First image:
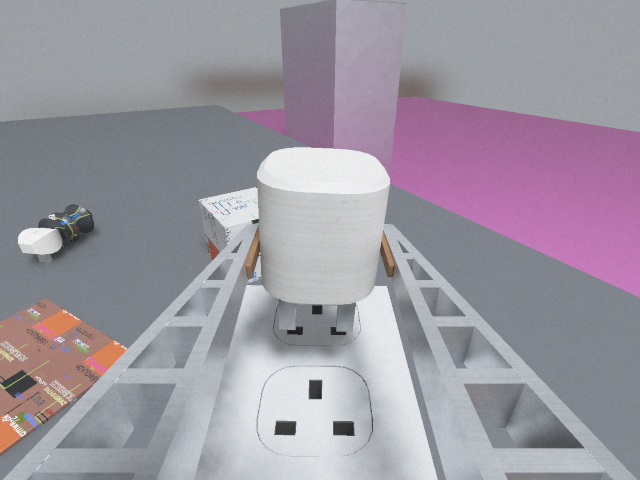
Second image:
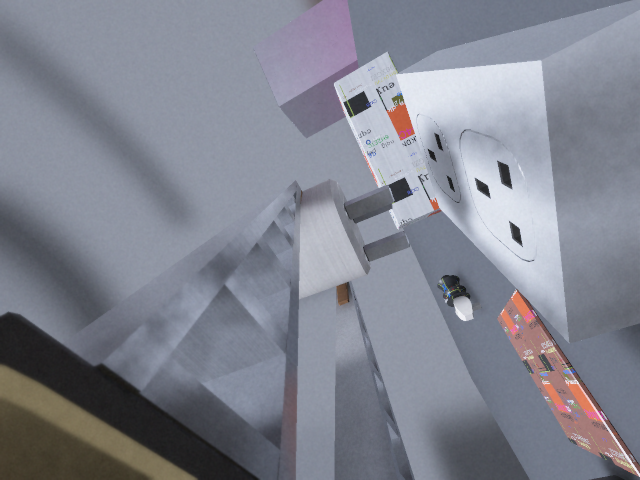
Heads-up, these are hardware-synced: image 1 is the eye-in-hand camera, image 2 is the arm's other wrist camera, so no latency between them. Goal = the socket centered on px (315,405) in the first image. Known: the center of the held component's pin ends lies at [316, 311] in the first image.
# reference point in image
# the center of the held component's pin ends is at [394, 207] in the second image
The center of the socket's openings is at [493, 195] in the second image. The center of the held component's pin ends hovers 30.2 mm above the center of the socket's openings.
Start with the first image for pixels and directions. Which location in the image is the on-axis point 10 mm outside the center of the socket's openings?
[314, 388]
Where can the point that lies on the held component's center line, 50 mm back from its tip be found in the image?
[321, 199]
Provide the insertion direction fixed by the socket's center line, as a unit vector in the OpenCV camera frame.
[0.00, 0.87, 0.49]
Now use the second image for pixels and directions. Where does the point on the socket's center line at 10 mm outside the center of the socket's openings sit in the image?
[464, 207]
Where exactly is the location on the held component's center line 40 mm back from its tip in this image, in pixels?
[310, 241]
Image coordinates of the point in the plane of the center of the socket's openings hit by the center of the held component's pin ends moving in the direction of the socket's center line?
[464, 175]
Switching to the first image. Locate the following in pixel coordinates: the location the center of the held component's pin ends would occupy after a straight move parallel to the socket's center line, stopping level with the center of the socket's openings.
[316, 362]
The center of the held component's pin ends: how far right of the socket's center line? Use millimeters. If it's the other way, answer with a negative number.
0.7
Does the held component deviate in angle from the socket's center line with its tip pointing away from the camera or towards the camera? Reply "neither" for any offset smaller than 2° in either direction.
neither
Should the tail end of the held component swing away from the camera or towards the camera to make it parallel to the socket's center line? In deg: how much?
0°
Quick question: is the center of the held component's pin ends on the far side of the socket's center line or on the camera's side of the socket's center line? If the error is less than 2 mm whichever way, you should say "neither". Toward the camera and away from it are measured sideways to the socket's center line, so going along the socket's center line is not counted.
Far side
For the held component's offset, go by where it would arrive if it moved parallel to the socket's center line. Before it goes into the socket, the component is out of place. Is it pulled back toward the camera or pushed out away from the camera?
Pushed out
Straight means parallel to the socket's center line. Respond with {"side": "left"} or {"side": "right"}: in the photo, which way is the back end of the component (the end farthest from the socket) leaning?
{"side": "right"}
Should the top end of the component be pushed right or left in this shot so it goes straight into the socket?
Left.
